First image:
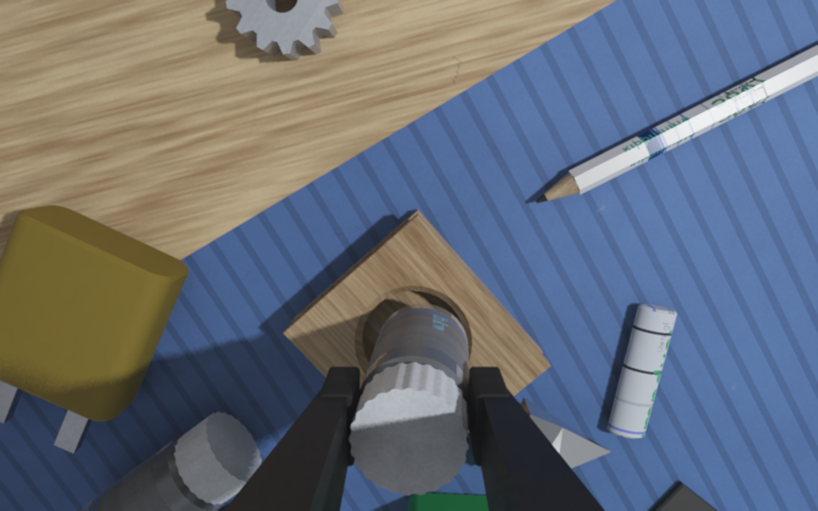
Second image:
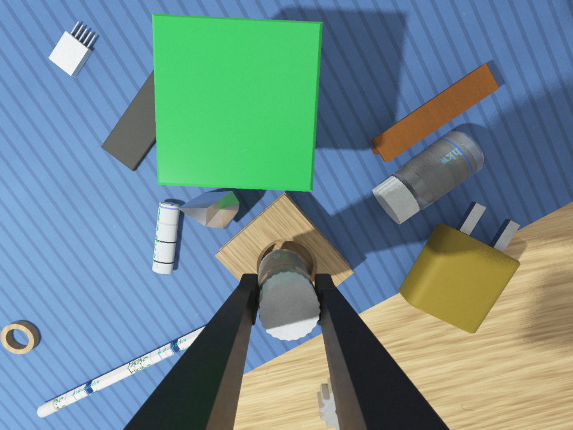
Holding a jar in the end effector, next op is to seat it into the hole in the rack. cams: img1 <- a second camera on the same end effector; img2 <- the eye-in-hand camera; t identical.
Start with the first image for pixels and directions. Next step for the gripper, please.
Swing the jar's back end 4° right and 3° closer to the camera, pivoting on its leading end. Shift the jar 0.3 cm left. Then push it straight in.
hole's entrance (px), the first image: [413, 343]
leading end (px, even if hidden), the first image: [423, 343]
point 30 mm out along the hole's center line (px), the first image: [413, 385]
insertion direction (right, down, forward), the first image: [0.00, -0.19, 0.98]
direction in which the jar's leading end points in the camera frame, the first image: [0.07, -0.24, 0.97]
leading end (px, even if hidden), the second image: [281, 270]
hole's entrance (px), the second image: [287, 267]
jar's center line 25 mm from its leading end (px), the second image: [284, 286]
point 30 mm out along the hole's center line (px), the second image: [287, 290]
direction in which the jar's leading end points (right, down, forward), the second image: [-0.07, -0.13, 0.99]
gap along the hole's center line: 0.2 cm
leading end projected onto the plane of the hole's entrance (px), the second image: [281, 268]
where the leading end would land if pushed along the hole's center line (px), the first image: [423, 340]
